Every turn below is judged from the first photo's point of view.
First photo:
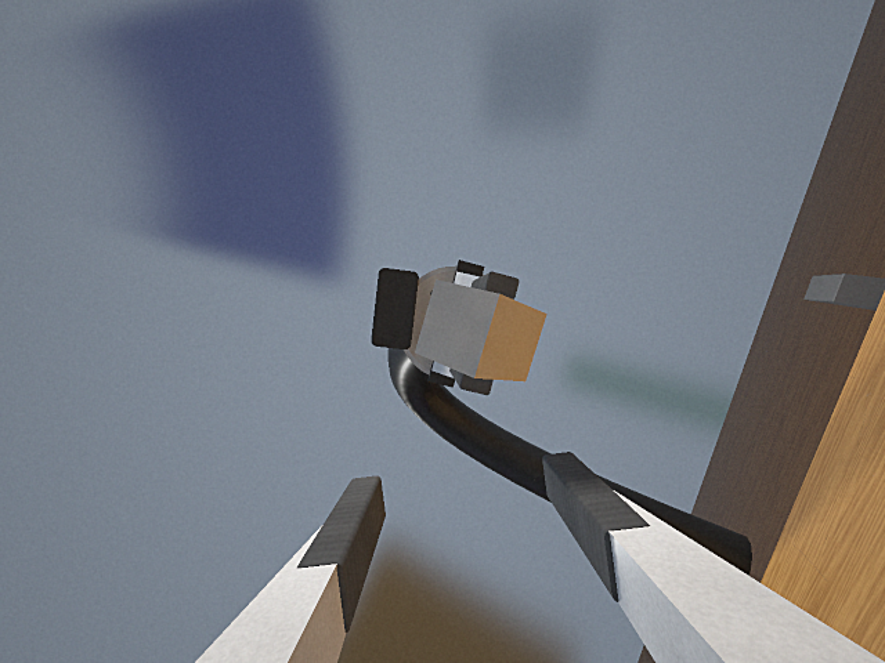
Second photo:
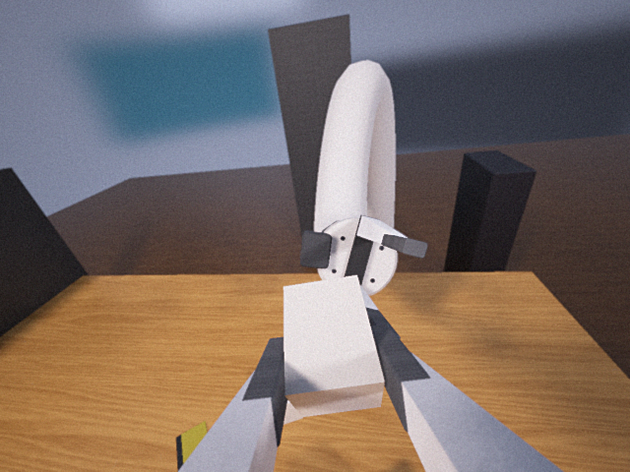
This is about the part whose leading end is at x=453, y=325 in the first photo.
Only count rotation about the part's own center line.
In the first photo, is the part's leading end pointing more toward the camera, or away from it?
Toward

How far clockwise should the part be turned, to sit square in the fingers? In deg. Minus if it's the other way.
-3
